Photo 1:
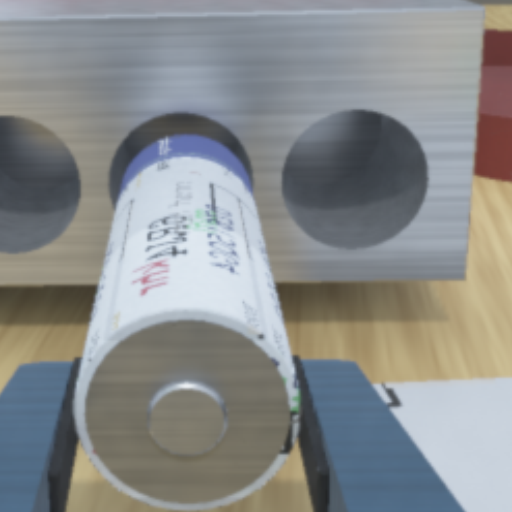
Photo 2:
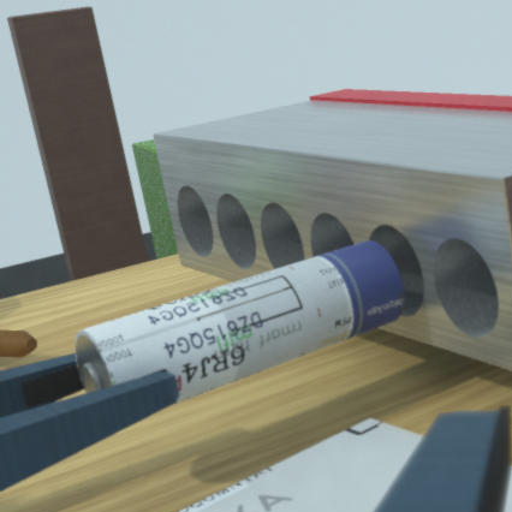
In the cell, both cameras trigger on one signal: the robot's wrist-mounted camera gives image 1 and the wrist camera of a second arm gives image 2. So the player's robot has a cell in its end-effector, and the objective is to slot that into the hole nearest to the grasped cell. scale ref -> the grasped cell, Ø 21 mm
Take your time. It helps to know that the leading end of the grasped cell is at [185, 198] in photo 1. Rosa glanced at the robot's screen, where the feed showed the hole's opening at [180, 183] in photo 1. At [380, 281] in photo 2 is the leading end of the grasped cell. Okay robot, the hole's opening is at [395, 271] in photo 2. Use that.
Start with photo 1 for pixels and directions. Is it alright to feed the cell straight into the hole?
Yes. It's lined up and straight, so slide it straight in.
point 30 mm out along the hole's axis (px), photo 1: [180, 244]
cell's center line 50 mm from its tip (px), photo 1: [186, 325]
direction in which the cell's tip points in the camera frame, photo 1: [0.03, -0.28, 0.96]
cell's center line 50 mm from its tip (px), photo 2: [187, 347]
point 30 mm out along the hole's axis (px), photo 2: [288, 307]
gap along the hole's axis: 5.2 mm
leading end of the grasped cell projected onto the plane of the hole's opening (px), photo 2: [397, 275]
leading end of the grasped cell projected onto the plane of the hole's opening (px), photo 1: [185, 189]
